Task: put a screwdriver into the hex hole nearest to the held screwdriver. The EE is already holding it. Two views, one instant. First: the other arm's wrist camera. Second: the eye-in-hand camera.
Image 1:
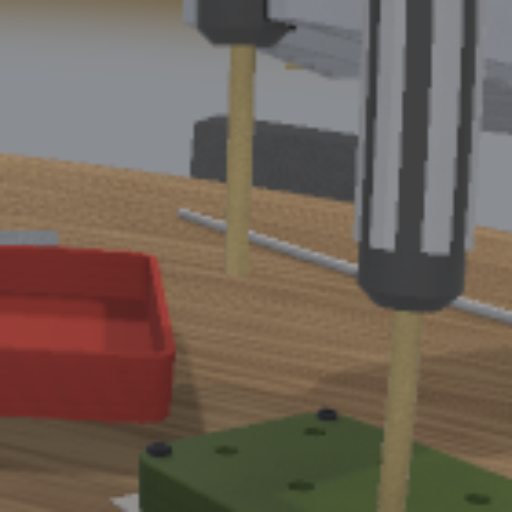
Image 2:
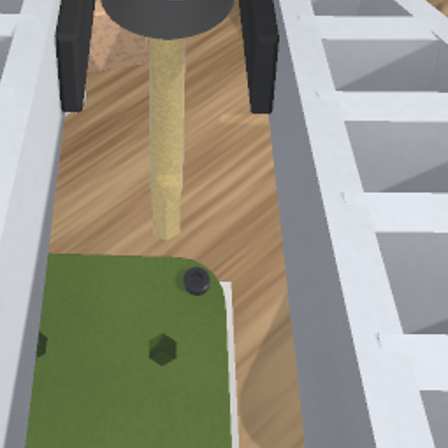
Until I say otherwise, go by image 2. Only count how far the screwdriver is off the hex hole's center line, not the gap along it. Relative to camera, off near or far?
Near

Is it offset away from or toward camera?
Toward

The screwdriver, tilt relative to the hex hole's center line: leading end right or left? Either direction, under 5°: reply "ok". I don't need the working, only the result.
ok

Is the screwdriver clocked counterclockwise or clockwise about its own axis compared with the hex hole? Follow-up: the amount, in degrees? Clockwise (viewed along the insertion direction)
Counterclockwise, 1°

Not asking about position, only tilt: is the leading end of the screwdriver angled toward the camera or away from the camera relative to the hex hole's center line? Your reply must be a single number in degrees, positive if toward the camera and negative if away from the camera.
0

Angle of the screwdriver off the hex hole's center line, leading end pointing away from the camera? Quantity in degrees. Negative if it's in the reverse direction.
0

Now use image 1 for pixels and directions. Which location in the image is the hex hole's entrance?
[226, 451]

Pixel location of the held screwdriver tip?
[236, 275]

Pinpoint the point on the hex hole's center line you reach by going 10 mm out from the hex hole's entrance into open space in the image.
[228, 404]

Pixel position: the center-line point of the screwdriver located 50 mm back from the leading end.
[243, 21]

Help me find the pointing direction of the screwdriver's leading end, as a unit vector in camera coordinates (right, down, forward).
[-0.02, 0.95, 0.32]

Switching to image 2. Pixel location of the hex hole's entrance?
[162, 349]

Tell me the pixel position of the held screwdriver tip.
[166, 227]

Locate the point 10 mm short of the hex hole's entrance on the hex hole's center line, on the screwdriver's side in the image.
[162, 317]

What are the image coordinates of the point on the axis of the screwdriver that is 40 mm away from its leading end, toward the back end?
[167, 38]

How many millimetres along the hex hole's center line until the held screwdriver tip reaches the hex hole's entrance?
36.5 mm

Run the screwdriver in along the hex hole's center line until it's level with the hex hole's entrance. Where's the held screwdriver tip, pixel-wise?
[165, 356]

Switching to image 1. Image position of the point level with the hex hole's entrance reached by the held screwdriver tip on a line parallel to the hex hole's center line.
[229, 449]
